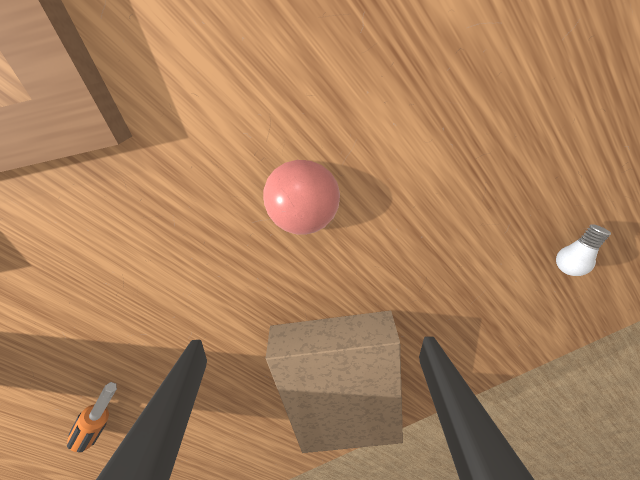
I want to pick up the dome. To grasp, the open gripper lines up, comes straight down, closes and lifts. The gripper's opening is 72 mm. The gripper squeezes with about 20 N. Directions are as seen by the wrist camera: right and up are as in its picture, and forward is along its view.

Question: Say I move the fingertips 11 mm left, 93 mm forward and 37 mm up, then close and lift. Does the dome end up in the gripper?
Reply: No
